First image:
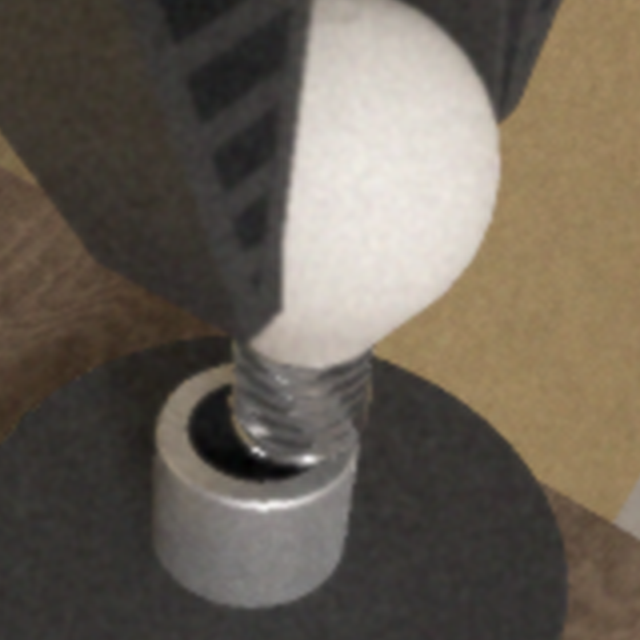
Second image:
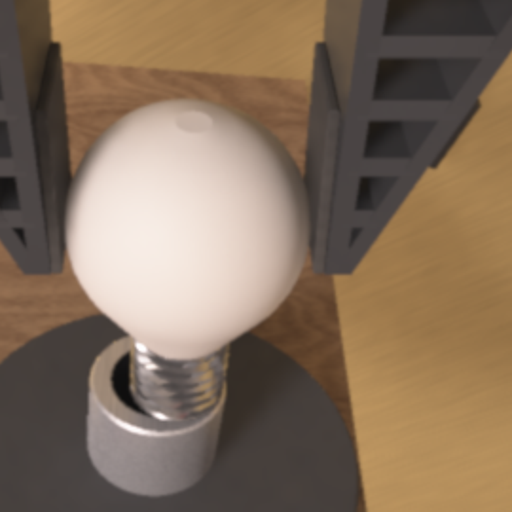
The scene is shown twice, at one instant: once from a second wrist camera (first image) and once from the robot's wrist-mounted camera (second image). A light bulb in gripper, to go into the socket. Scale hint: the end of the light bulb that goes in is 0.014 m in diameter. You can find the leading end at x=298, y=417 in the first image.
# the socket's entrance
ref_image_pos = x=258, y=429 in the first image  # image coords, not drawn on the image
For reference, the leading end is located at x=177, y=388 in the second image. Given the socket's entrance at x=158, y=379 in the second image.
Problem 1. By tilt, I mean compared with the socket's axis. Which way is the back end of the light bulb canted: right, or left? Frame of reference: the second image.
It's canted left.
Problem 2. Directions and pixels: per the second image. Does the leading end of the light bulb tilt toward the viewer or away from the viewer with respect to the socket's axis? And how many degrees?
0°
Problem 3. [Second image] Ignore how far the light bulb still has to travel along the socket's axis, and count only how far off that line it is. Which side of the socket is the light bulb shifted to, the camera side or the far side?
The camera side, 2.6 mm.
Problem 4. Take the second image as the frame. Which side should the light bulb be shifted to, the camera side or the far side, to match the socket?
The far side, 2.6 mm.
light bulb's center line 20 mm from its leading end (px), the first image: x=311, y=267
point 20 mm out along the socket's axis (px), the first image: x=274, y=277
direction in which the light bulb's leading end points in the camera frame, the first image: [-0.07, 0.78, 0.62]
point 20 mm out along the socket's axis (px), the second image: x=168, y=284
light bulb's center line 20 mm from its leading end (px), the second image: x=183, y=291
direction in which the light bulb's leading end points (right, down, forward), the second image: [-0.05, 0.75, 0.66]
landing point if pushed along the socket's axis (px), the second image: x=176, y=395
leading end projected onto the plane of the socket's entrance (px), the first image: x=296, y=428
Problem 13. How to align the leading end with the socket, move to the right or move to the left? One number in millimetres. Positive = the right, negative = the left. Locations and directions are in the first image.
-3.8
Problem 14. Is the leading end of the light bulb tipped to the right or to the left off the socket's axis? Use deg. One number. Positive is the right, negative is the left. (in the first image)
1
